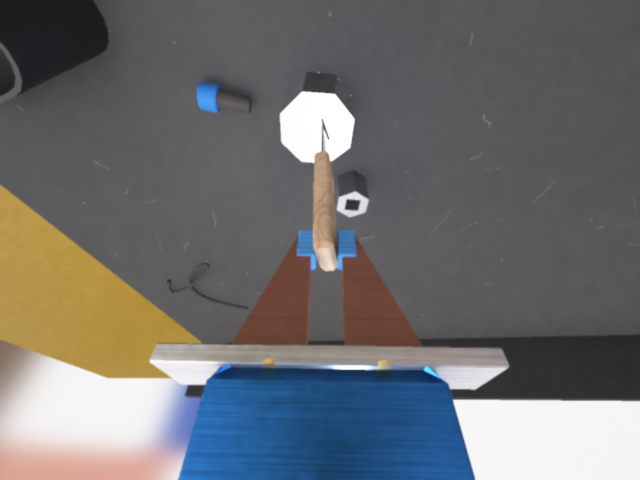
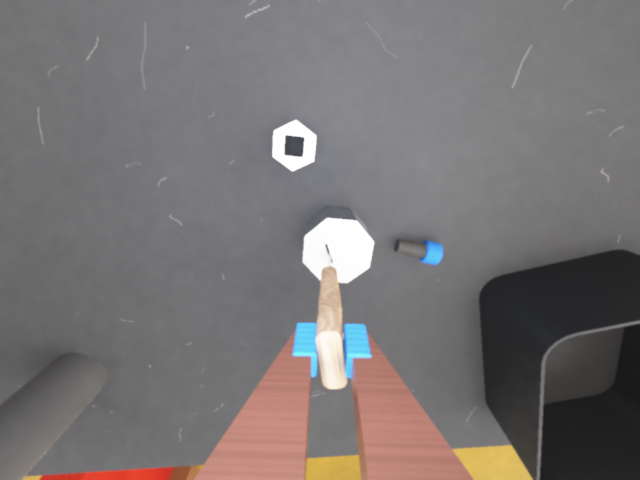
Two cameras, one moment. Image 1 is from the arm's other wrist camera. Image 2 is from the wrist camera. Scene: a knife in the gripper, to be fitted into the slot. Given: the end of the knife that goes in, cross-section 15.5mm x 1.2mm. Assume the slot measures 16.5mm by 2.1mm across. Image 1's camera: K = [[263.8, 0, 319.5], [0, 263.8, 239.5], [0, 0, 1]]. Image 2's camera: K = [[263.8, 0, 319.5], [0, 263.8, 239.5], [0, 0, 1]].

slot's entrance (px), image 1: (325, 129)
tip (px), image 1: (323, 130)
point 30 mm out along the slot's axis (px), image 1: (324, 152)
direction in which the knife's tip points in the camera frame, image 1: [-0.01, -0.81, 0.58]
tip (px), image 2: (330, 261)
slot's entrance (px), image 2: (329, 253)
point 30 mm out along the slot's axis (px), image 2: (330, 273)
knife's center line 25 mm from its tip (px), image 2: (331, 275)
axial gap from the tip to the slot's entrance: 7.3 mm
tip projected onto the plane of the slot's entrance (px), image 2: (330, 257)
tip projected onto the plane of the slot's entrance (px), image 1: (323, 125)
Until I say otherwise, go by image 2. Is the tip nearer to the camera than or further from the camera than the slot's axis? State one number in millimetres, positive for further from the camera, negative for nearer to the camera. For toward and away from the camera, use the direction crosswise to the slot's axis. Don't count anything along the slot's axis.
+3.2
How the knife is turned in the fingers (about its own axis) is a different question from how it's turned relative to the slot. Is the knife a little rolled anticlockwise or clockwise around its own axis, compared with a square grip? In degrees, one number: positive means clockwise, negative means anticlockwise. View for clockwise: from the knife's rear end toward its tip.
-9
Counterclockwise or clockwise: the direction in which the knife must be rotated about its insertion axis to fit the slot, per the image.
counterclockwise
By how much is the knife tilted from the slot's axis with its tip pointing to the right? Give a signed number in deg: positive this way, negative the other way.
+1
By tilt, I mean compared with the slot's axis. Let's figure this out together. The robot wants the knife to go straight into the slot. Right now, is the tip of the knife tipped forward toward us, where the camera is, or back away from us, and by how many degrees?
Back away from us, 6 degrees.
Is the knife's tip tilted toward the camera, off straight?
No.
